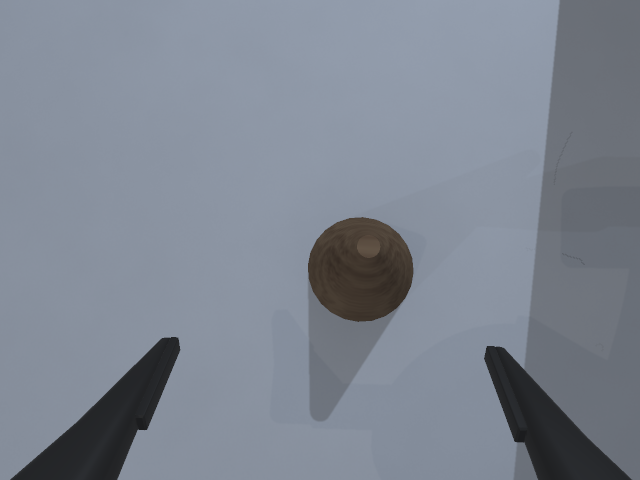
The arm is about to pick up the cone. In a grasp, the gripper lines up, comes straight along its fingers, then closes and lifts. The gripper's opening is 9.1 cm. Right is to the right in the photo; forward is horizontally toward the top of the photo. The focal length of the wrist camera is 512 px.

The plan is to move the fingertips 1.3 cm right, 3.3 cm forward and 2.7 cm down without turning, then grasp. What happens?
It's held firmly, and lifts cleanly.

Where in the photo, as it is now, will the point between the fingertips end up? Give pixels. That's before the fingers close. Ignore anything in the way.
(365, 254)

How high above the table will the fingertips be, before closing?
2.8 cm

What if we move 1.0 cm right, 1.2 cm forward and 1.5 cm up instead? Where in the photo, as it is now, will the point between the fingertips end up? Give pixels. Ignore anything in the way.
(368, 301)
